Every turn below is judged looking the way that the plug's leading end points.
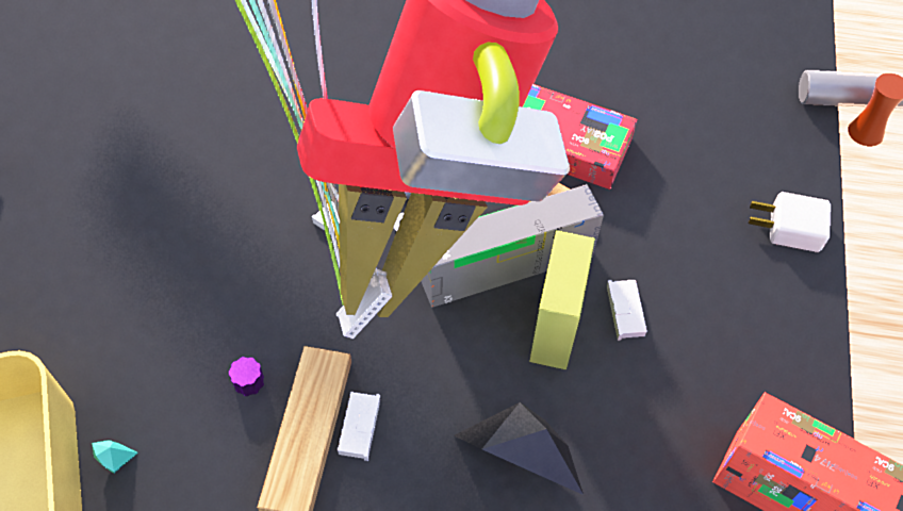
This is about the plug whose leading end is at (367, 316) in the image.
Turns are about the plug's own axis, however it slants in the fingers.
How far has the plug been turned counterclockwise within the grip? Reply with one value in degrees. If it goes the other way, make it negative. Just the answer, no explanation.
19
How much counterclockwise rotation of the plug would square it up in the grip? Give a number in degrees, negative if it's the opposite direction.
-19
